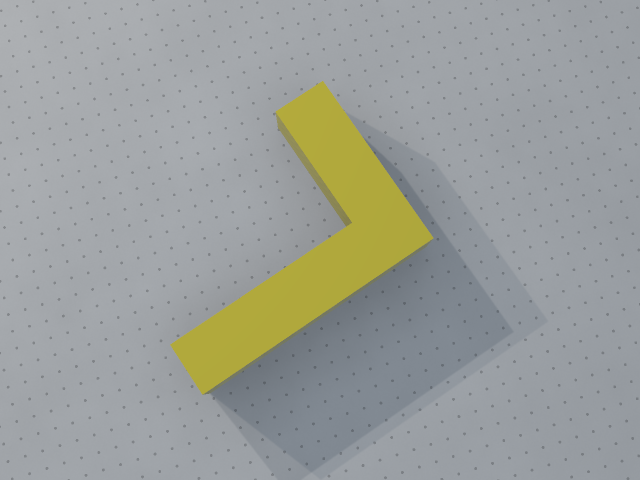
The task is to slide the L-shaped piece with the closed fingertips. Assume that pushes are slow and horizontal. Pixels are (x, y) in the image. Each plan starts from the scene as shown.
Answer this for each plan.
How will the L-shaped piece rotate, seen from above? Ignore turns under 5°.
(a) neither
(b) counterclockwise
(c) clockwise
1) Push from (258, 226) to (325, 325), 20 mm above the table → b
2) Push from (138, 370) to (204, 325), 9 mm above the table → a
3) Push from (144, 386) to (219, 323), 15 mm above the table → a
